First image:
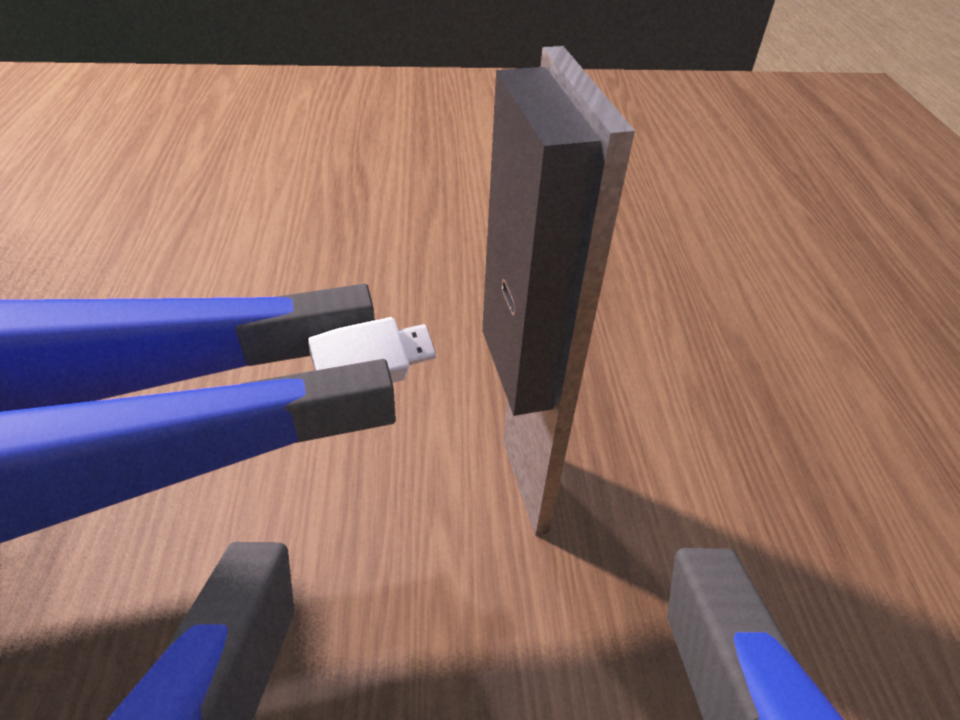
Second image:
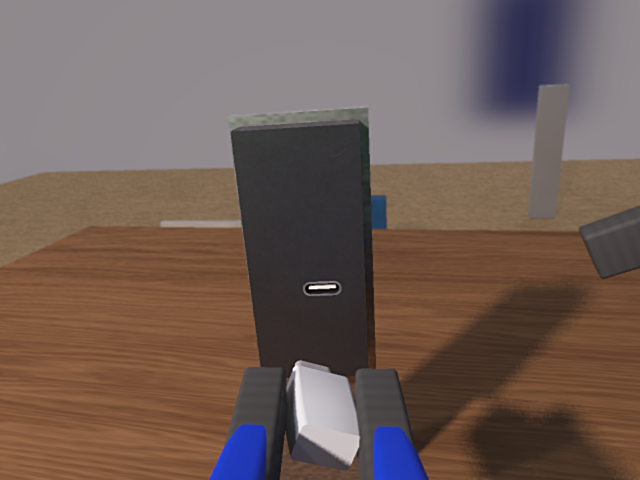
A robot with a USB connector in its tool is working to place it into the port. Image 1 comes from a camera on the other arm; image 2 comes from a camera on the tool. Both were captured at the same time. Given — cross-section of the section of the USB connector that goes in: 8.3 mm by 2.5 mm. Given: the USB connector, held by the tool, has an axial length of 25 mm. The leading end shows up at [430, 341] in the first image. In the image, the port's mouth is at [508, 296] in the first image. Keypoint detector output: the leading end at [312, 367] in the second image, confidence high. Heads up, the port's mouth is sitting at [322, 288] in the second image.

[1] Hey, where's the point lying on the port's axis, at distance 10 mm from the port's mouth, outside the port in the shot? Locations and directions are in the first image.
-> [461, 303]
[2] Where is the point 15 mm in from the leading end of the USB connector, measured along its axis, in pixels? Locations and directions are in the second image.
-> [319, 410]
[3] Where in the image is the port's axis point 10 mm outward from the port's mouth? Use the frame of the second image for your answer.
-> [320, 307]
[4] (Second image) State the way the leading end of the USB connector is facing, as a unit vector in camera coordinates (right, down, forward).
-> [-0.11, -0.29, 0.95]
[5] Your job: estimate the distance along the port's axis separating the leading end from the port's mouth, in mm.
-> 16
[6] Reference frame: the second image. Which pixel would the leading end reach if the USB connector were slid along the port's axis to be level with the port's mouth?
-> [316, 330]
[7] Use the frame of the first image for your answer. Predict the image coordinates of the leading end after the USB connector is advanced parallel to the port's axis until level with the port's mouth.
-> [501, 330]
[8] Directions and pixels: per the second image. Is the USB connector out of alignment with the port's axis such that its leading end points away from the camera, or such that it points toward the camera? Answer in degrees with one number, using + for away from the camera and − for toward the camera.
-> 3
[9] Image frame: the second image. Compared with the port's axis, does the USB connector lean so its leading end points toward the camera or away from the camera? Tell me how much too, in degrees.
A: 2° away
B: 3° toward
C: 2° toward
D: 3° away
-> D
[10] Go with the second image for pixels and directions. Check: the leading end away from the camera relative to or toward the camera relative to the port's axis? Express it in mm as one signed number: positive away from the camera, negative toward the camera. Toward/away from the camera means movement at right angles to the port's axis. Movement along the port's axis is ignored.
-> 12
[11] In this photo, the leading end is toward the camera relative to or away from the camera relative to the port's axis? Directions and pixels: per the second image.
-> away
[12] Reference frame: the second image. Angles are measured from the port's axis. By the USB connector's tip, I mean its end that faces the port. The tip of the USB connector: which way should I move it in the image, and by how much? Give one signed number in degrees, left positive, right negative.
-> -8°
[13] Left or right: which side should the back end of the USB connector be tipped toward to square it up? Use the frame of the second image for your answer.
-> Left
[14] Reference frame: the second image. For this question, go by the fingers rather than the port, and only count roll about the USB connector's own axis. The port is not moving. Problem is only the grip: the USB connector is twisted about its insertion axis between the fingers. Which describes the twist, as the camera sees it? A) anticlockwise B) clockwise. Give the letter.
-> B
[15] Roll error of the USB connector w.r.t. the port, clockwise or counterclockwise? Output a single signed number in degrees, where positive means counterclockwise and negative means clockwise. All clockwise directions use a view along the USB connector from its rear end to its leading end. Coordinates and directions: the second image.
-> -23
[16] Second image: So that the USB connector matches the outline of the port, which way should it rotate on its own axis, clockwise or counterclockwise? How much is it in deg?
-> 23° counterclockwise
